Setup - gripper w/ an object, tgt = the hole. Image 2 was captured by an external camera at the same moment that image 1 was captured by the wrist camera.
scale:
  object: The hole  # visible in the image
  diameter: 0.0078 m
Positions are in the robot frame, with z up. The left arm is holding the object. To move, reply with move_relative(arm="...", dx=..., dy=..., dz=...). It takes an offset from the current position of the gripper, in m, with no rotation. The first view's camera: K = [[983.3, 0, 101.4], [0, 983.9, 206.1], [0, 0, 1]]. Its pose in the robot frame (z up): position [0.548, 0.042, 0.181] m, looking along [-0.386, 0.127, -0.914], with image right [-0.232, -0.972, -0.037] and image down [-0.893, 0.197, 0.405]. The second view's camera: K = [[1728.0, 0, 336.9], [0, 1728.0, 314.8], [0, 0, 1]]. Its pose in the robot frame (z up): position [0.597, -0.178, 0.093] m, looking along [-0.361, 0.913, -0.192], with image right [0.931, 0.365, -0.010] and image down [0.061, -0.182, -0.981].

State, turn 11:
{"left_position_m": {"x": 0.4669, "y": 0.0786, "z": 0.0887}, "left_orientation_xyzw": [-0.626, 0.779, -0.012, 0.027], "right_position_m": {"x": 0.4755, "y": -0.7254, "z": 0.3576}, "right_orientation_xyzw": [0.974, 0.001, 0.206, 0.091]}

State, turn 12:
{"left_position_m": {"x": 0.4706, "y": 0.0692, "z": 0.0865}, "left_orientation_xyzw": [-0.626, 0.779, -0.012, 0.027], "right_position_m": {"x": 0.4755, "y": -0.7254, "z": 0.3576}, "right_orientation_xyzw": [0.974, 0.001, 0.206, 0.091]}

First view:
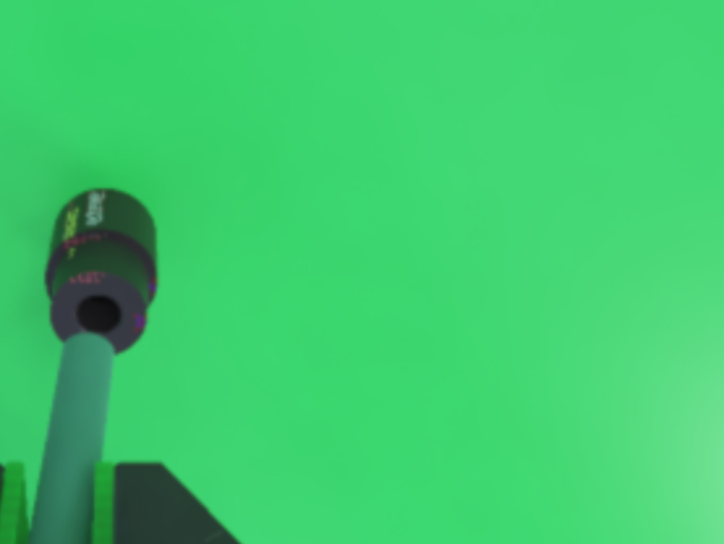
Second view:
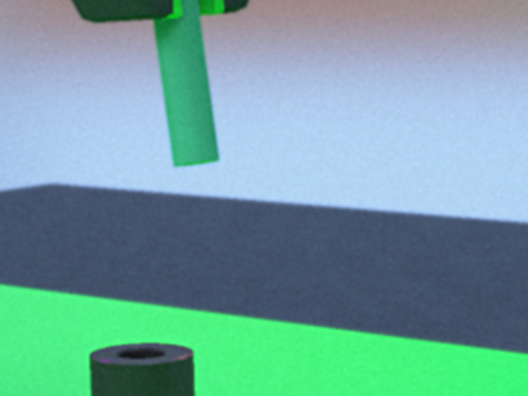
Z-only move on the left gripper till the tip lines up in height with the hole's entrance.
move_relative(arm="left", dx=0.0000, dy=0.0000, dz=-0.0319)
